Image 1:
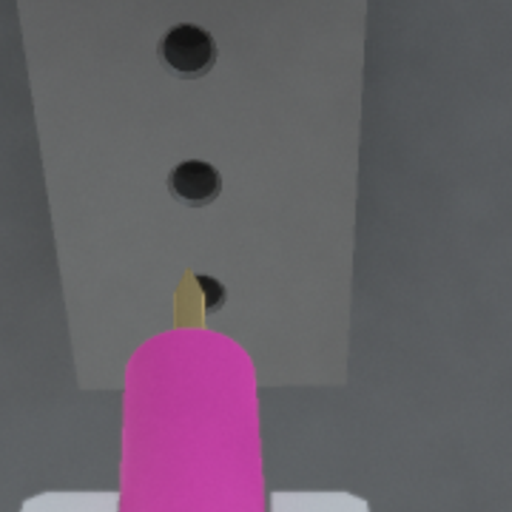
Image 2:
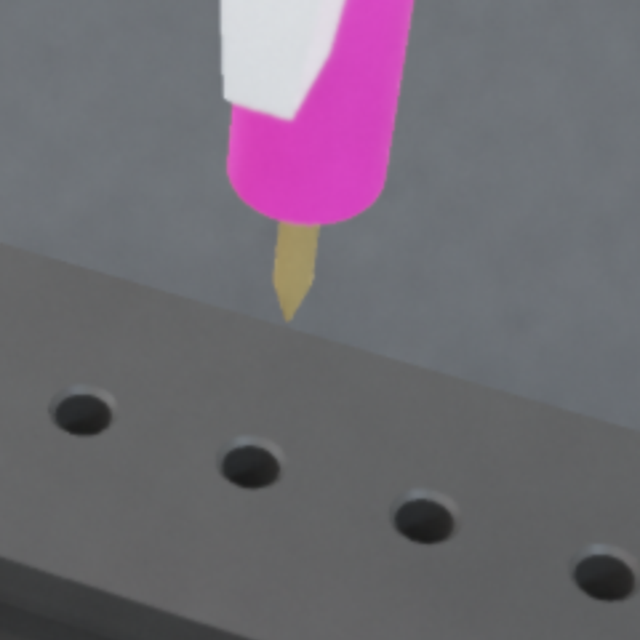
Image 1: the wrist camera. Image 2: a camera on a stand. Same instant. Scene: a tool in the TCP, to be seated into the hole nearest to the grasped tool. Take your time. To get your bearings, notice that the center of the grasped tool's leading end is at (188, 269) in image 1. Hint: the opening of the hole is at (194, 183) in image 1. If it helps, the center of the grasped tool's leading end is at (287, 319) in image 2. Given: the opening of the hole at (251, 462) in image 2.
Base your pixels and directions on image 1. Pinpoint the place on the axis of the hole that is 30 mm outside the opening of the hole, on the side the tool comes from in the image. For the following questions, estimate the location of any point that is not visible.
(185, 377)
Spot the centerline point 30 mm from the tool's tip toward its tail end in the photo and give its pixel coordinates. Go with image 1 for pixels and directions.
(192, 509)
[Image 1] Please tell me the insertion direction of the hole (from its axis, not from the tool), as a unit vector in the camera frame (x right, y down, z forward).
[0.00, -0.72, 0.69]
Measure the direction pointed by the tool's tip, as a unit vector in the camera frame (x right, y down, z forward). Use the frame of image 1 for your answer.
[-0.04, -0.72, 0.69]
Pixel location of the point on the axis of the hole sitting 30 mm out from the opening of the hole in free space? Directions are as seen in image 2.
(288, 177)
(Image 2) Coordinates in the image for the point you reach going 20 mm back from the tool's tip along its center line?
(312, 117)
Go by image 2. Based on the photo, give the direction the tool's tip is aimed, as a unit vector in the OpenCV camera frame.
[0.03, 0.61, 0.79]
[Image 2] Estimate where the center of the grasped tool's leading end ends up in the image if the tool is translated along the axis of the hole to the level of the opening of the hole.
(267, 466)
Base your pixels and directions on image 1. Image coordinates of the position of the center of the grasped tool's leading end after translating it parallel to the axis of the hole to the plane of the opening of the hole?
(193, 172)
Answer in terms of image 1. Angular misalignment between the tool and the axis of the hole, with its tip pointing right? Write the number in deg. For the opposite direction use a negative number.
-2
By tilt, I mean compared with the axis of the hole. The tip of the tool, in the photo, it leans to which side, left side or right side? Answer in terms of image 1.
left
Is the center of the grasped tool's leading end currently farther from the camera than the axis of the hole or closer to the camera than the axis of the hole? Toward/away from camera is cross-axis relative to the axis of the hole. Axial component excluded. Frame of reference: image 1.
closer
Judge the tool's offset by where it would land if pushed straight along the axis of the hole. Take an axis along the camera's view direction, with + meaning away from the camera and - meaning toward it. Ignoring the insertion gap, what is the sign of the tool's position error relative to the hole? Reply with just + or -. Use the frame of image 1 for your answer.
-
